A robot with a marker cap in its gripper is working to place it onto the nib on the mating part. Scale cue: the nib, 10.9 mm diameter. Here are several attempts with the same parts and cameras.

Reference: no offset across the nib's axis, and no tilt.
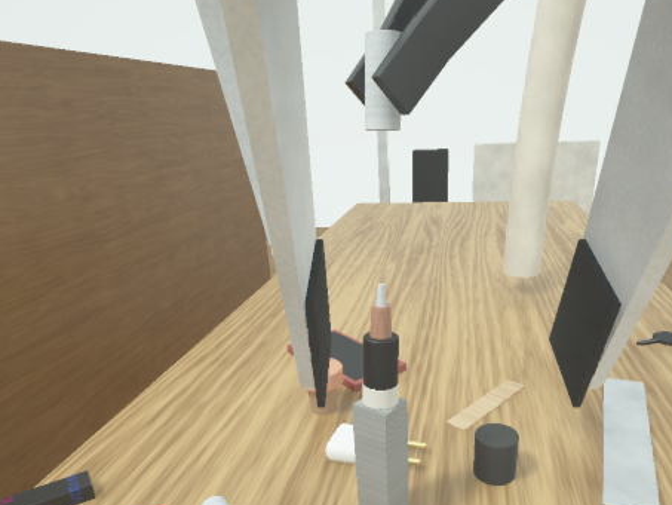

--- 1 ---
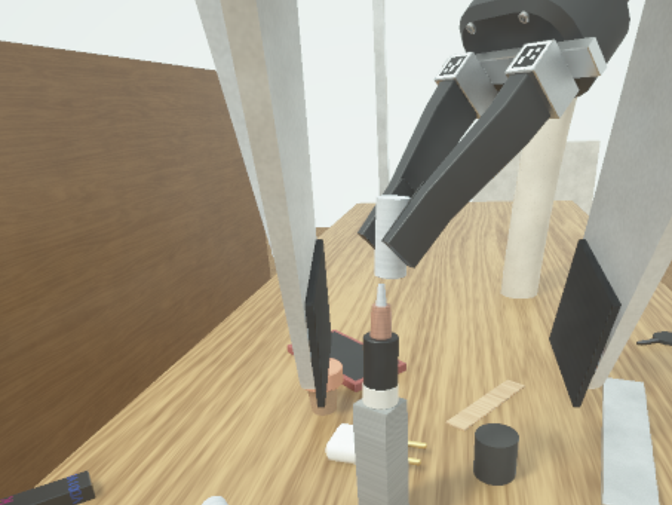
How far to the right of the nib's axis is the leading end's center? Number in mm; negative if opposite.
4
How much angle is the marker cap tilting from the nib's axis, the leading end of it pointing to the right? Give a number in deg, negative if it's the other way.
-1

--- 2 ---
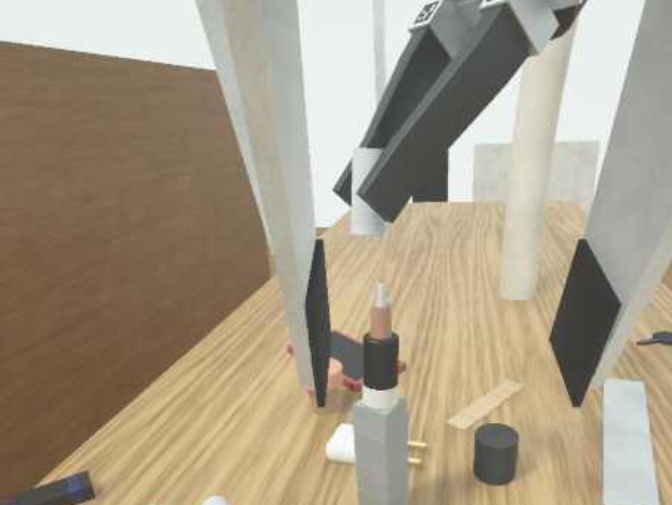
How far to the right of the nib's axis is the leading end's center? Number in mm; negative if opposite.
-7
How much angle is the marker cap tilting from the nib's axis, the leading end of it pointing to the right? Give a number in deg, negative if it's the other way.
-2

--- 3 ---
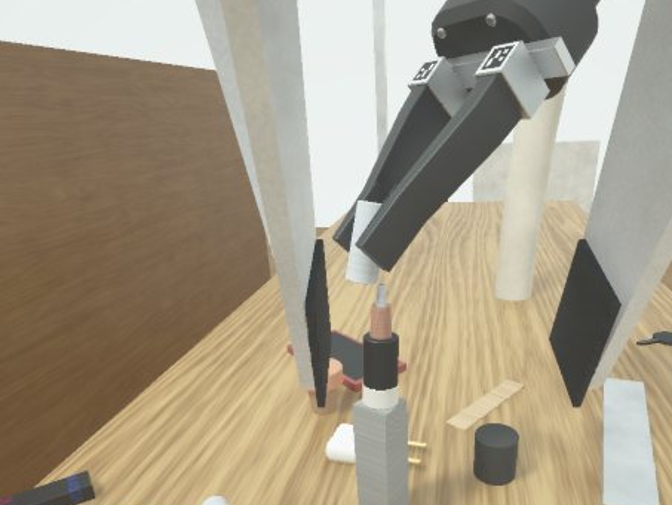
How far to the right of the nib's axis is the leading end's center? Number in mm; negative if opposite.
-10
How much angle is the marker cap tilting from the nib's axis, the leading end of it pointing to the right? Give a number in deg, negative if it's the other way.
-10

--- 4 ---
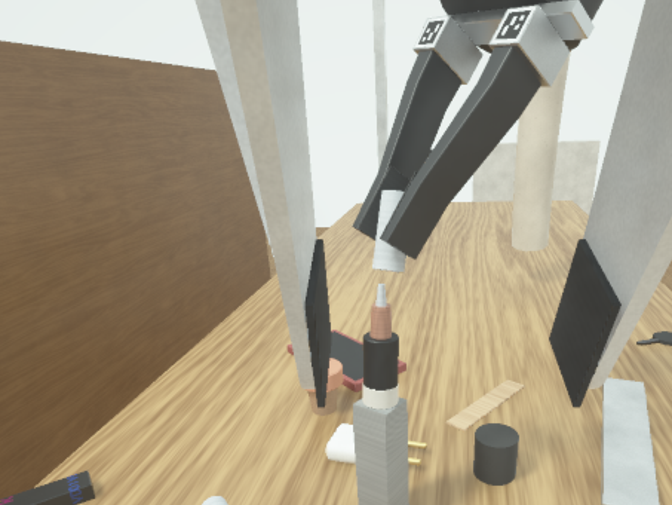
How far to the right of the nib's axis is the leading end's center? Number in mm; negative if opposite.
3
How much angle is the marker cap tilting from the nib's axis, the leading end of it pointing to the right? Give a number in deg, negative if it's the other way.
-7

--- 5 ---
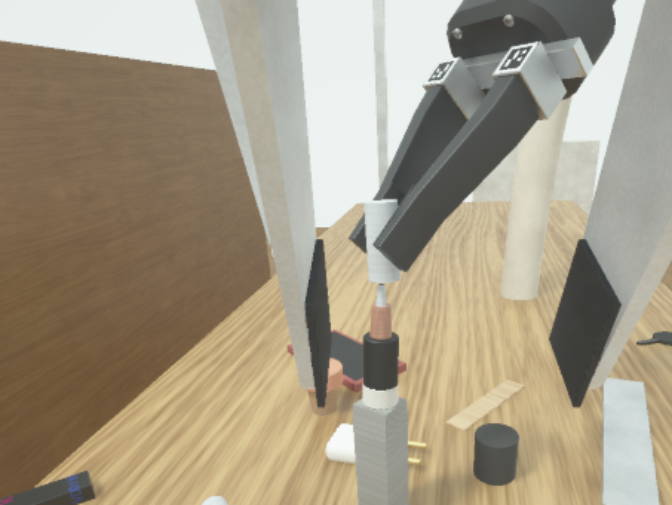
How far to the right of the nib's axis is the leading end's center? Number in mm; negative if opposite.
2
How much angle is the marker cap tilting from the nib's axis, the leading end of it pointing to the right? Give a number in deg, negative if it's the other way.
3
